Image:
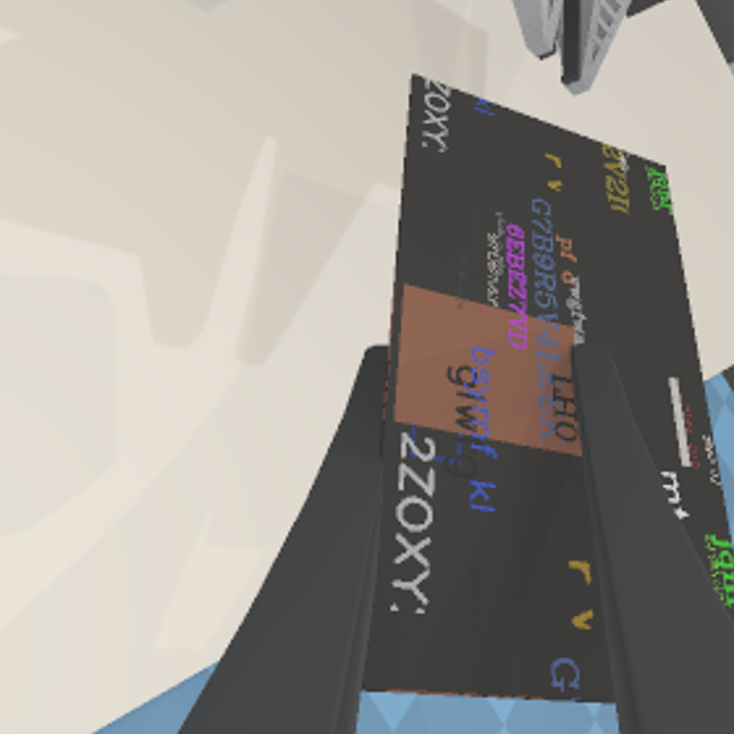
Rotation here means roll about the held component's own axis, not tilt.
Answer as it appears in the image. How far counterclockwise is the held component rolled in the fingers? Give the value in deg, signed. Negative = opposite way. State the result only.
-29.0
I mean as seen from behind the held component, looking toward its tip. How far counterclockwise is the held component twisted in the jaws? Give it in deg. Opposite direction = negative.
-29.0
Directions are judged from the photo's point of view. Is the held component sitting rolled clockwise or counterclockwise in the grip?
clockwise
